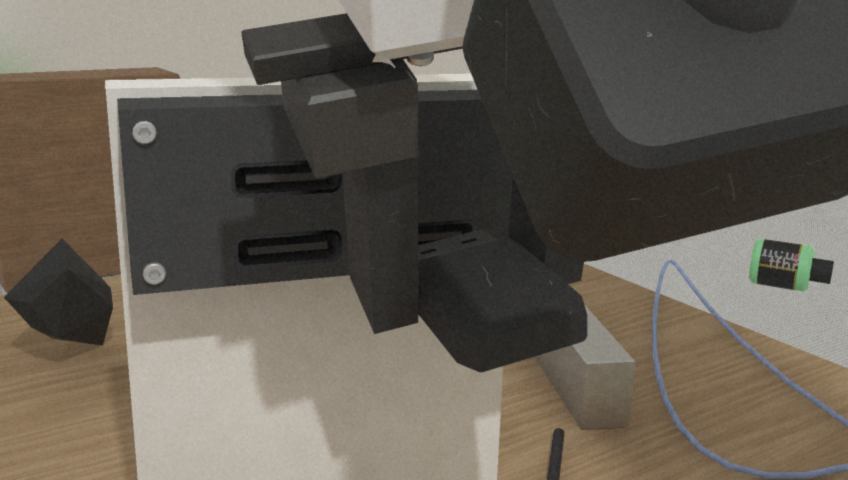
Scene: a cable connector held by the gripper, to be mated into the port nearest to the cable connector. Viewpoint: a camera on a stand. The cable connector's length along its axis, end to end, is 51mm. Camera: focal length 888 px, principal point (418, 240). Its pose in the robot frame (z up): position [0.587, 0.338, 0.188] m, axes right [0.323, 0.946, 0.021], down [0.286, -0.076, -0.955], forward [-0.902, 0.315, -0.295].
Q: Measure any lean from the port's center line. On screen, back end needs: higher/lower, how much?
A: Higher, 6°
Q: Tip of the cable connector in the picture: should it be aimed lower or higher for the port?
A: lower
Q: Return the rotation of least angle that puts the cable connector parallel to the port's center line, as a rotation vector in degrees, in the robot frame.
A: [0, -6, -2]
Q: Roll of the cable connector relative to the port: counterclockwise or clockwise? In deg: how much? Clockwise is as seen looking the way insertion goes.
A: Counterclockwise, 9°
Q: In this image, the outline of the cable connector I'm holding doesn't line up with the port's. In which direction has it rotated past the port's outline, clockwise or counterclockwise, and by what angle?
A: Counterclockwise, 9°.
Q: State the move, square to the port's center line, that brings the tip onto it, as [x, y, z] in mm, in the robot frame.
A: [0.0, -0.1, -0.1]
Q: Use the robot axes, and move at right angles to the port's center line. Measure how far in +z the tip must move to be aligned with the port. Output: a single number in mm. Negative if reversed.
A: -0.1
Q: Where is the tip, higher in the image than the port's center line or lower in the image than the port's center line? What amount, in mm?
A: Higher, 0.1 mm
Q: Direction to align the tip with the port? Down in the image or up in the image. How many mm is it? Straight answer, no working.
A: Down, 0.1 mm
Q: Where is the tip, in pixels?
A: (442, 250)
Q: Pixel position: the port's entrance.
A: (427, 238)
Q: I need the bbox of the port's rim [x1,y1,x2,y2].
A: [381, 223, 472, 253]
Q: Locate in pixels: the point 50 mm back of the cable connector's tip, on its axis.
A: (530, 339)
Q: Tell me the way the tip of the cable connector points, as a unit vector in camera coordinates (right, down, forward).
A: [-0.36, -0.38, 0.85]
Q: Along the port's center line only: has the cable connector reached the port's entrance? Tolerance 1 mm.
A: No
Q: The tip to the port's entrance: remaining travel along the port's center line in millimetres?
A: 11.5 mm
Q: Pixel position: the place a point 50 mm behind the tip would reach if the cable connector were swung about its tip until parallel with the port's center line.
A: (523, 319)
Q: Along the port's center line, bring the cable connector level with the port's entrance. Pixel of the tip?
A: (428, 237)
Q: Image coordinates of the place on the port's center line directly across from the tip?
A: (442, 250)
